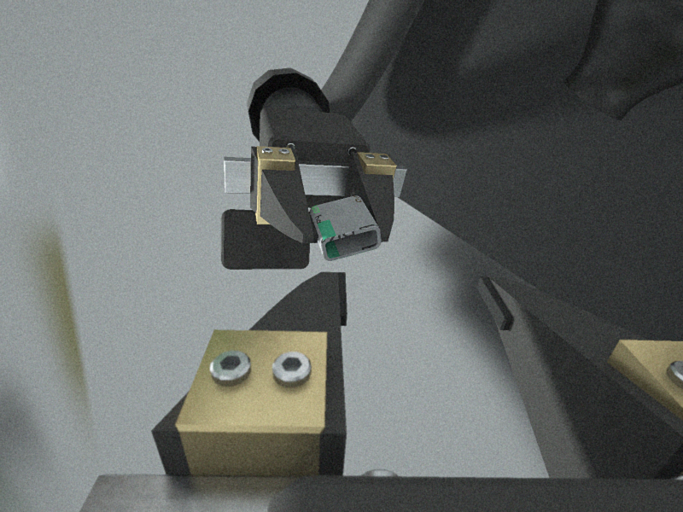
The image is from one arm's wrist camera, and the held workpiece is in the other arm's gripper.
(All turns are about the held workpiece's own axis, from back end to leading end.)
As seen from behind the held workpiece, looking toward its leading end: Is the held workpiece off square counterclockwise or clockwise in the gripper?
Clockwise
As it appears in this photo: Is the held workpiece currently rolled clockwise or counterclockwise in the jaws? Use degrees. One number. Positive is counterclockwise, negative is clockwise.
17
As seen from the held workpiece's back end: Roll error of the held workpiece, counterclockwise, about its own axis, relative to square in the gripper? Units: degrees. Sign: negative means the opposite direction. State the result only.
-17
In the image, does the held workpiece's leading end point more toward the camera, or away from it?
Toward
